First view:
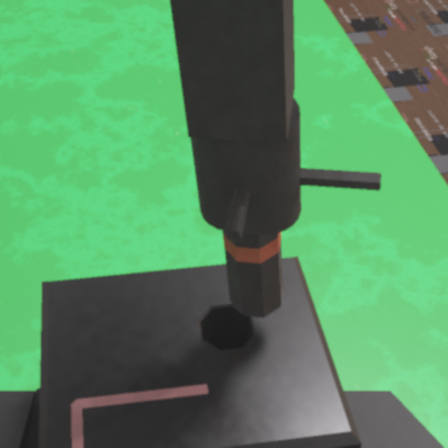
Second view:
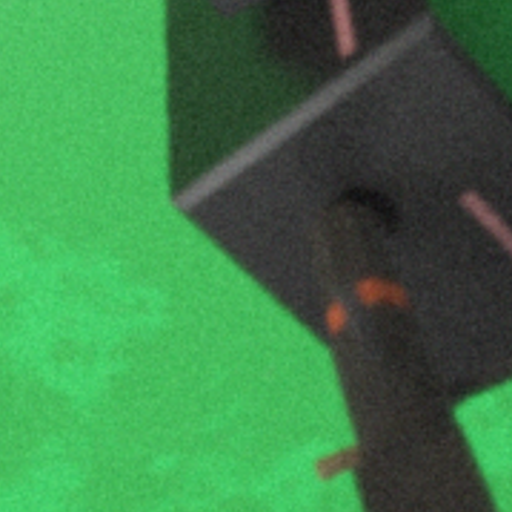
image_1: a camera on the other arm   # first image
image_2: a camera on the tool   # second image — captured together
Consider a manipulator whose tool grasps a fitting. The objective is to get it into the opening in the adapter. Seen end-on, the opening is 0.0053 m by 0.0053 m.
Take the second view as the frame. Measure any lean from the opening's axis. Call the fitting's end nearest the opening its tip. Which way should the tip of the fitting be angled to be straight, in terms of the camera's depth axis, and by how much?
Away from the camera, 4°
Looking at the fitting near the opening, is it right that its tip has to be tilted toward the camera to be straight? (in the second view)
No
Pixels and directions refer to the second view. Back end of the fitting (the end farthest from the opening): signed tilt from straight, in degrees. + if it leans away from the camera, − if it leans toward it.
4°
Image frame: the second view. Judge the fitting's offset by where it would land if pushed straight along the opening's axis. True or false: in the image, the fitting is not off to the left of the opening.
False
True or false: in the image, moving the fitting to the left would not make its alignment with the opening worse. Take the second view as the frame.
False
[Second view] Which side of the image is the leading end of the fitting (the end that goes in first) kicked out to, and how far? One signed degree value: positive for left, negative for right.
6°
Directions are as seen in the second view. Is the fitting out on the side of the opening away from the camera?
No
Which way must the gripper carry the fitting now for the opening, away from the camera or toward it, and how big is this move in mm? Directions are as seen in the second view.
Away from the camera, 3 mm.
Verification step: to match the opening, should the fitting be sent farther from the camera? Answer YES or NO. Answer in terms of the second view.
YES
